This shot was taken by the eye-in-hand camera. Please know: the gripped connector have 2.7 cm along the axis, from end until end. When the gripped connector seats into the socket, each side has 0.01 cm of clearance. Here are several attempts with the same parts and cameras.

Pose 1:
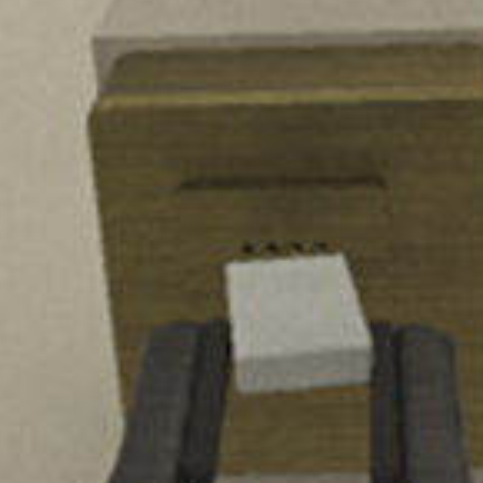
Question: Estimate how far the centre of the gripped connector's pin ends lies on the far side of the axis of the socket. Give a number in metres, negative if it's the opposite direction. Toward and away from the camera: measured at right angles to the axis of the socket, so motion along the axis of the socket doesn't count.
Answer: -0.0013

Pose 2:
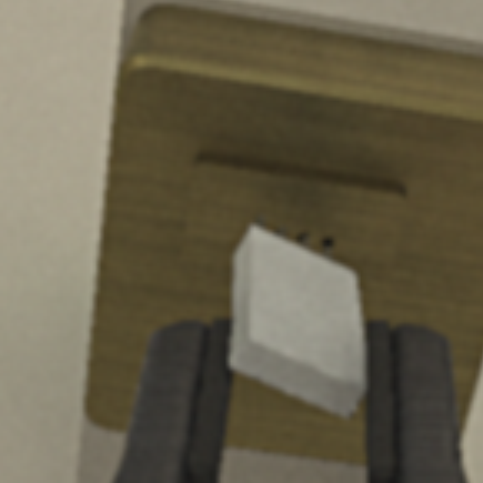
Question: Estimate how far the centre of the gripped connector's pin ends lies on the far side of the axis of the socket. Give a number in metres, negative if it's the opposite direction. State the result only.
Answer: -0.0015

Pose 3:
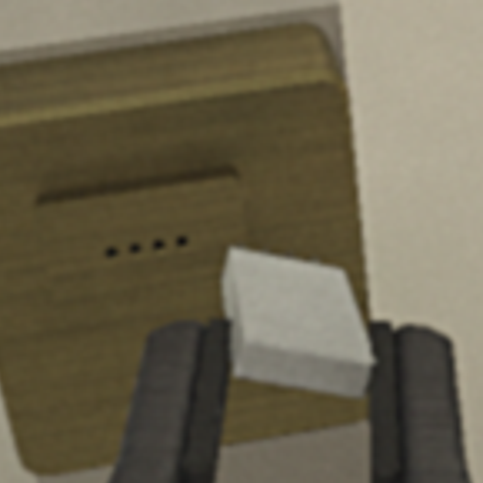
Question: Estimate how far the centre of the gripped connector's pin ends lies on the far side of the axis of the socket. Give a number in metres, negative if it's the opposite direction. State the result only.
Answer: -0.0030

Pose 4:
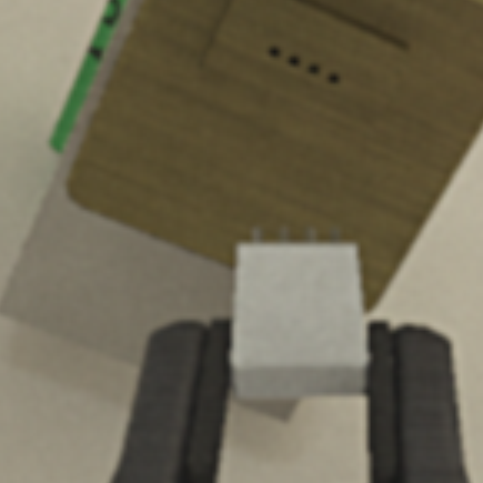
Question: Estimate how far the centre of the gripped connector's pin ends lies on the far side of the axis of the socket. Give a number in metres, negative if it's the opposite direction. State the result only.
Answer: 0.0058

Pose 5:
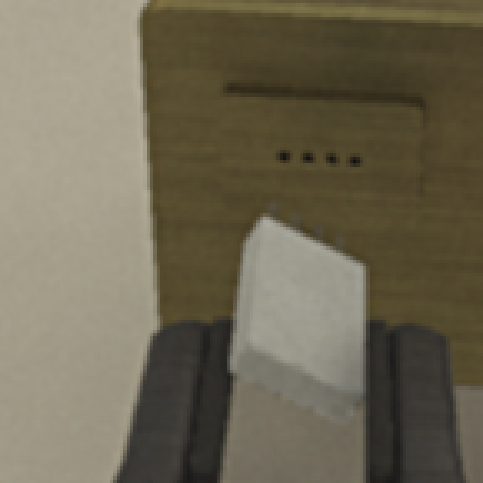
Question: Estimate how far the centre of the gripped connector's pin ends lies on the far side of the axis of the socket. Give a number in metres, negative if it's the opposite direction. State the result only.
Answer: 0.0013

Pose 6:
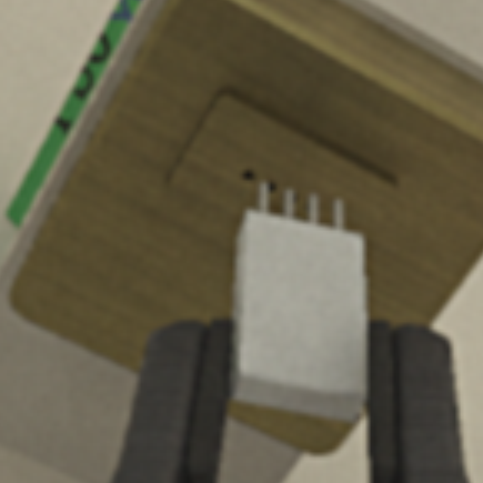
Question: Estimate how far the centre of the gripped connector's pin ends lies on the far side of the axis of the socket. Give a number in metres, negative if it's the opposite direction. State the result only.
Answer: -0.0046

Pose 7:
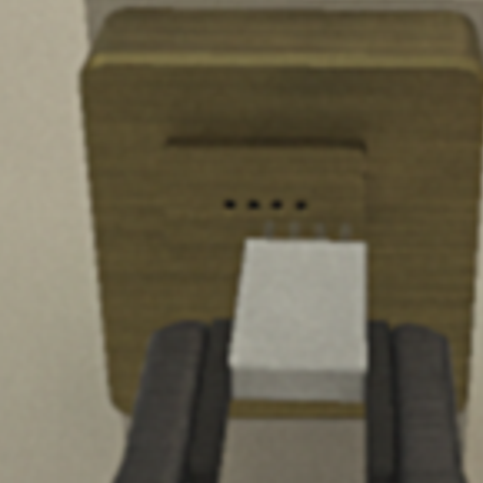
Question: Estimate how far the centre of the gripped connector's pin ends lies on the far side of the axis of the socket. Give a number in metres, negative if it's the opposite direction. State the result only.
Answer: -0.0038

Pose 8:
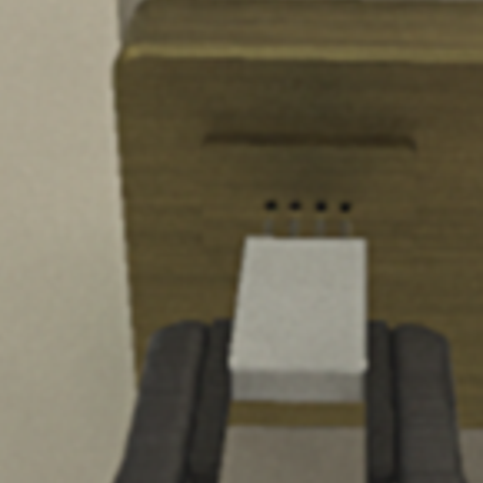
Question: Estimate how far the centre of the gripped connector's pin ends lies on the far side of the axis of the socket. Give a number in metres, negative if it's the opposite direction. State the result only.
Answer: 0.0000
